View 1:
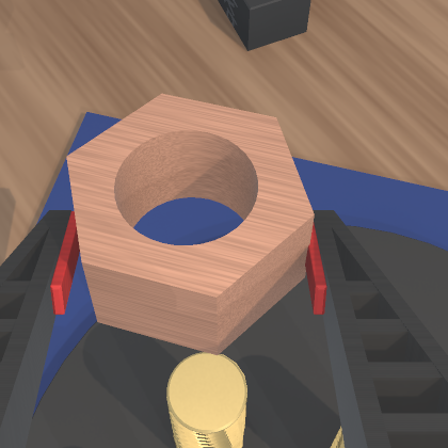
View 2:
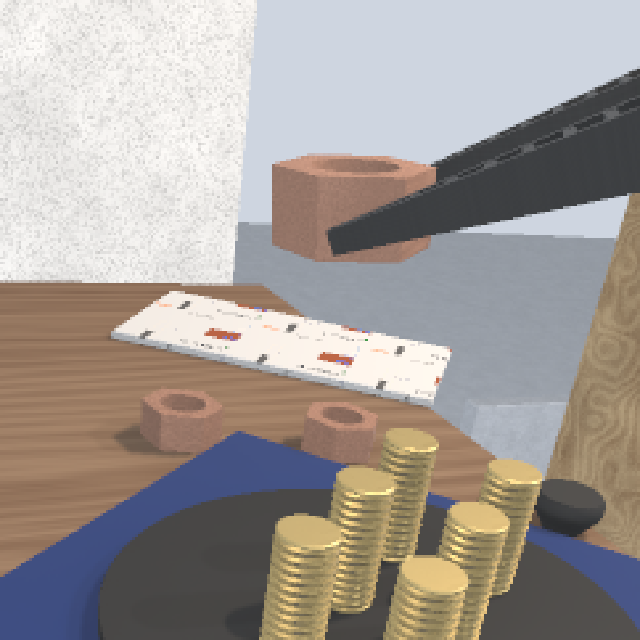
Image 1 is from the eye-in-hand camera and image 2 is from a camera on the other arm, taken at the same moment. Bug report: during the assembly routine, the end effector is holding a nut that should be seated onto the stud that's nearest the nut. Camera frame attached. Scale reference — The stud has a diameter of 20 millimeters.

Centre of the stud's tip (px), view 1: [206, 390]
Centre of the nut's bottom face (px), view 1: [190, 249]
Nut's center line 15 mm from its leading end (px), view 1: [186, 192]
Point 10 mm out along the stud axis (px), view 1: [206, 377]
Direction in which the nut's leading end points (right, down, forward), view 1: [0.01, 0.65, 0.76]
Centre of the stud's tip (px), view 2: [309, 529]
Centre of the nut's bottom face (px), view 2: [351, 246]
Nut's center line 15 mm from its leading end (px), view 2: [354, 175]
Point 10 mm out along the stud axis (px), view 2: [314, 497]
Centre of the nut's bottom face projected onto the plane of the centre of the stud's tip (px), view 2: [307, 532]
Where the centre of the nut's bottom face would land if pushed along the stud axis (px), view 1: [199, 390]
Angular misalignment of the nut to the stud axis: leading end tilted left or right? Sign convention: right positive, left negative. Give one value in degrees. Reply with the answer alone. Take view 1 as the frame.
0
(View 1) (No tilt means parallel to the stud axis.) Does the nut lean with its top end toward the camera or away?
away
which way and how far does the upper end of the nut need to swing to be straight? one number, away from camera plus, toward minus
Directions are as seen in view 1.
-6°
